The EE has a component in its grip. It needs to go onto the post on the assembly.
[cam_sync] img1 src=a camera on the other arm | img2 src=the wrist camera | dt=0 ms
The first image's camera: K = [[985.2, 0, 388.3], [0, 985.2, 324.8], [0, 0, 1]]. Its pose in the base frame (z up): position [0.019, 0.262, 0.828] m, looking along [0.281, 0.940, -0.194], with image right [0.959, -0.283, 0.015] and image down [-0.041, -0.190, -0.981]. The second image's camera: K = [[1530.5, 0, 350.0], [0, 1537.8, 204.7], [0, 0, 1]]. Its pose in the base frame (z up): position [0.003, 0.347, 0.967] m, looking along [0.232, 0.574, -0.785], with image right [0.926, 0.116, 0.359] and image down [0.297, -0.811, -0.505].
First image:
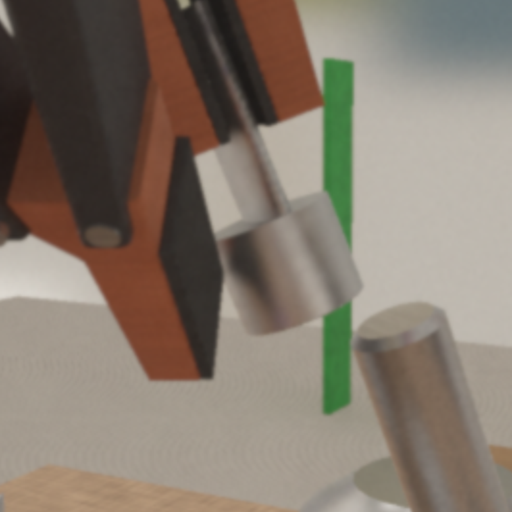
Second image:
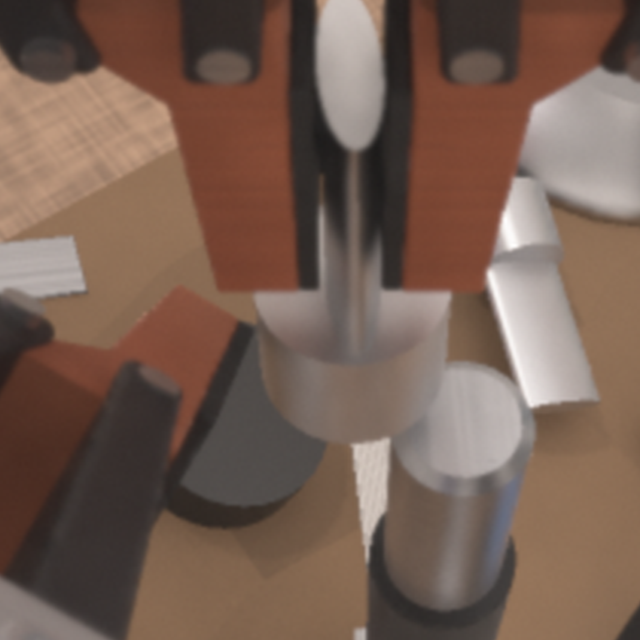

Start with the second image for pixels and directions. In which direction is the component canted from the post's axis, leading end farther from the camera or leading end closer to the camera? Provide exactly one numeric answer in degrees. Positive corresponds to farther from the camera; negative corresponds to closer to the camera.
-6
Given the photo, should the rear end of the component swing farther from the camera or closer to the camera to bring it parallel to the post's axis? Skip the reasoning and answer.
closer
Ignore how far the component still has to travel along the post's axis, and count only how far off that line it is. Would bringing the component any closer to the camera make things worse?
No
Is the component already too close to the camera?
No
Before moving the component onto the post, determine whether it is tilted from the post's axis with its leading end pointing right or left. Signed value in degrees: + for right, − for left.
1
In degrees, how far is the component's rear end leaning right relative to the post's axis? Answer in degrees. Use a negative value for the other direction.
-1
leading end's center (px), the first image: [305, 309]
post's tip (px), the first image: [395, 319]
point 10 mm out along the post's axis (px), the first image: [379, 274]
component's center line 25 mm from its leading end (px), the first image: [256, 189]
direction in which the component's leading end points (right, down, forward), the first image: [0.35, 0.90, 0.25]
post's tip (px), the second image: [463, 421]
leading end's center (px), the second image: [353, 363]
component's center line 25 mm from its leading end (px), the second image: [351, 255]
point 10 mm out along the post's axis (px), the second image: [468, 391]
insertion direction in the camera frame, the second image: [0.00, 0.52, 0.85]
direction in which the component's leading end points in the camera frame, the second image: [0.01, 0.61, 0.79]
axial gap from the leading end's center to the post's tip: 8.3 mm
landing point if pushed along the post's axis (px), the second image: [352, 388]
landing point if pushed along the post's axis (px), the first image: [318, 346]
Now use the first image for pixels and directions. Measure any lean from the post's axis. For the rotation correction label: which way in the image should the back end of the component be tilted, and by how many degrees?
Right, 2°
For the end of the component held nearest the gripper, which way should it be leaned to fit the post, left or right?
right
